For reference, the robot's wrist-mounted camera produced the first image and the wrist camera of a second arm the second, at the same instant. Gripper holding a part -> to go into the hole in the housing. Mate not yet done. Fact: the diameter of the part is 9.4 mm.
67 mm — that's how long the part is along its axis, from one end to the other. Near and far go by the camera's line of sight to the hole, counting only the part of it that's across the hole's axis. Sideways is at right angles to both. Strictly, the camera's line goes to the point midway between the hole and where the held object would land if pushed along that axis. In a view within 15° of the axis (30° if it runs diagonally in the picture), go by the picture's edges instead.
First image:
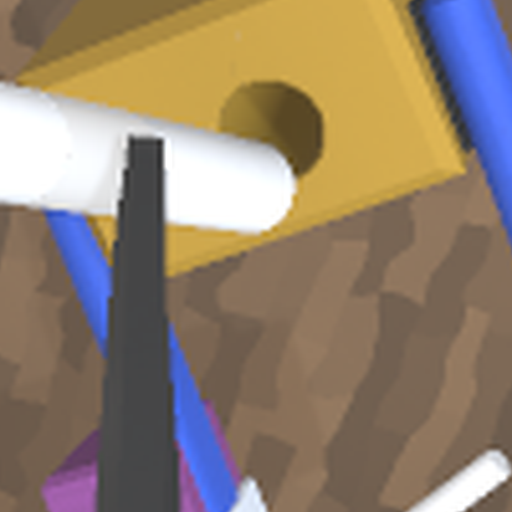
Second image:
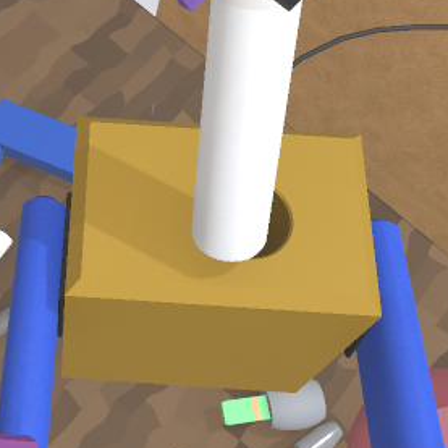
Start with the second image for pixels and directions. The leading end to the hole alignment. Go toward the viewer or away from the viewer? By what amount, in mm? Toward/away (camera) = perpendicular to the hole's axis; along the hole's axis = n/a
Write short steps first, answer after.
The second image: leading end at (227, 239), hole at (248, 217)
The first image: leading end at (255, 187), hole at (269, 133)
Let g be the gap along the axis, d the offset away from the second image's camera, and s the offset to the right in the second image
s ≈ -1.1 mm
In the second image it looks -3.7 mm out along the axis: 0.46 g + 0.89 d + 0.01 s = -3.7
In the first image it looks 5.7 mm out along the axis: 0.38 g - 0.86 d - 0.34 s = 5.7
Solving: g = 2.1 mm, d = -5.2 mm
Answer: 5.2 mm away
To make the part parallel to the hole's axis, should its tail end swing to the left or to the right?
Right
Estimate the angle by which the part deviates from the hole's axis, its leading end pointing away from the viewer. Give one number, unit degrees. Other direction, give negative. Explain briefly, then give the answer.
Leading end at (227, 239)
30 mm back along its center line: (253, 21)
If it were straight, that would be at (285, 118)
The difference has a component of 97.5 px away from the viewer
At about 8.07 px/mm, that's 97.5 / 8.07 = 12.1 mm
Its tail end leans asin(12.1 / 30) = 24° that way, so its leading end points toward the viewer
Answer: -24
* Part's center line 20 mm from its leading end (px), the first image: (173, 173)
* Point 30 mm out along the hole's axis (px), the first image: (218, 248)
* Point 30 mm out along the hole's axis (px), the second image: (310, 93)
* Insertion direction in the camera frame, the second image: [-0.02, 0.47, 0.88]
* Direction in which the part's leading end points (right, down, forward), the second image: [0.01, 0.83, 0.55]
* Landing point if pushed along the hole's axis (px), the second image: (224, 246)
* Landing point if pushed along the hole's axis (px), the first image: (258, 180)
